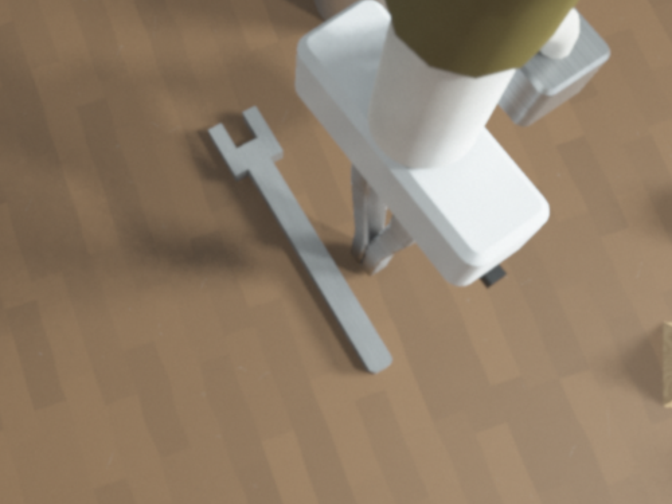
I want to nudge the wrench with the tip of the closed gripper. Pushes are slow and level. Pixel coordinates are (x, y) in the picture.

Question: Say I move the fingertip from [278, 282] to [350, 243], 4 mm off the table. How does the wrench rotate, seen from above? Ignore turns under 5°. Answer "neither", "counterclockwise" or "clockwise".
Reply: counterclockwise

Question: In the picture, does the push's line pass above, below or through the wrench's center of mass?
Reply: Below it

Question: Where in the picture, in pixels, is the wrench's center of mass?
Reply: [297, 229]

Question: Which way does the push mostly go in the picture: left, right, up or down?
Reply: right
